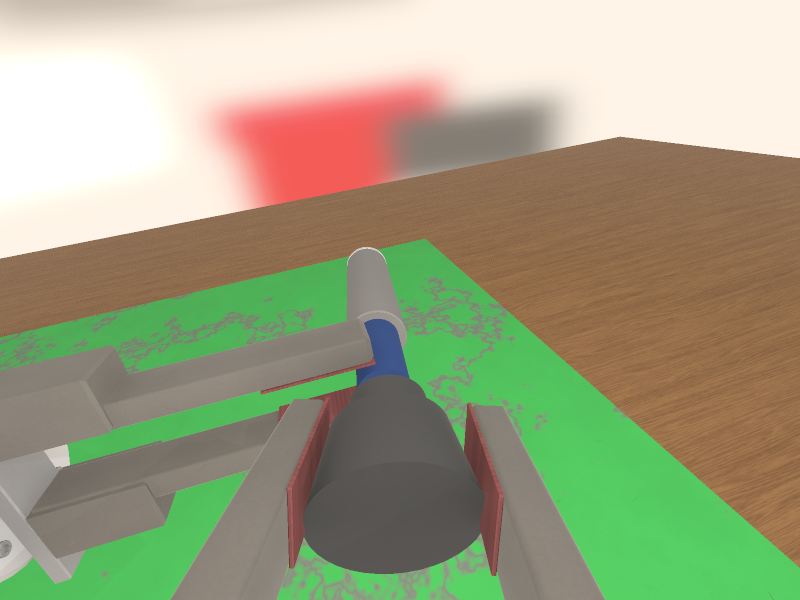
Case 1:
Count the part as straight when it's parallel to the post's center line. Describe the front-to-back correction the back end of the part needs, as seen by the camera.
Leaning toward the camera
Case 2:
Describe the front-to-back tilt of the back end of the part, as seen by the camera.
Leaning away from the camera
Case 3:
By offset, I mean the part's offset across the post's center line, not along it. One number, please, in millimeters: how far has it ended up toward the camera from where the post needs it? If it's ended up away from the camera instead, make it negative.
+5 mm
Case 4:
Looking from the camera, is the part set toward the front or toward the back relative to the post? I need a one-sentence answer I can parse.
It is set toward the front.
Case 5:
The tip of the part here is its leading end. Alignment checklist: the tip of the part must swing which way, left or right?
left
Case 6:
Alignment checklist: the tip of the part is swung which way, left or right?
right
